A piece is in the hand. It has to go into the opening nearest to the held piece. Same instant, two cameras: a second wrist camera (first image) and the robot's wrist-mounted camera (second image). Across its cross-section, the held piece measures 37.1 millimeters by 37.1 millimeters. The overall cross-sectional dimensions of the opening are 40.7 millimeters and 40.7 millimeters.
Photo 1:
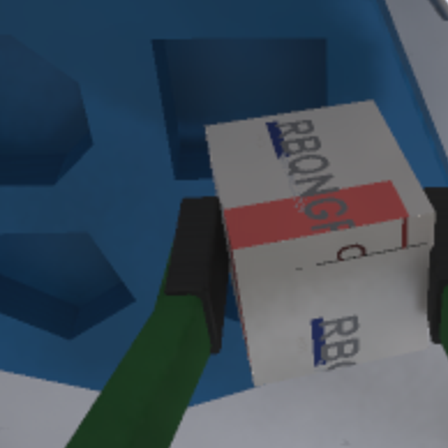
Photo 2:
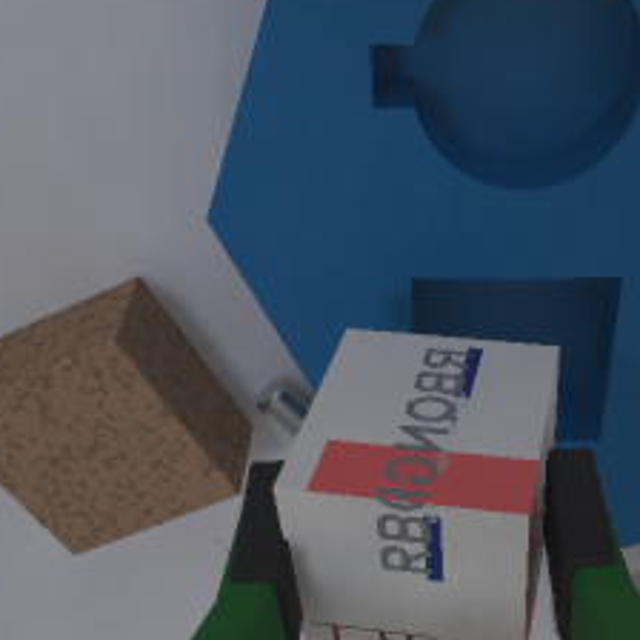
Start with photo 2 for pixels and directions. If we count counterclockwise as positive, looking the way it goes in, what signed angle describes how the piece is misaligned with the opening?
2°
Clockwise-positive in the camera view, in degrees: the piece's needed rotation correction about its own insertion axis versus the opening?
2°
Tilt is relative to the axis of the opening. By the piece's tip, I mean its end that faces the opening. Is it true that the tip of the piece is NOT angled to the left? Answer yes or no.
yes
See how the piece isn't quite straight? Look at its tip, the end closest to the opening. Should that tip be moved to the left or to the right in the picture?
Left
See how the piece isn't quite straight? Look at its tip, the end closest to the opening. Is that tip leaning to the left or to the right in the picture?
Right
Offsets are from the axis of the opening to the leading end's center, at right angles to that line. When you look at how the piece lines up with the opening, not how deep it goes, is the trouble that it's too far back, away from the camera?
No
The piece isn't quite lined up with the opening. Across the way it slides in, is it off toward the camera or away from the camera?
toward
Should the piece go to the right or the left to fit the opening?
It should go to the right.
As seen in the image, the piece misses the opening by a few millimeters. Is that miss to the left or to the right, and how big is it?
To the left, 12.2 mm
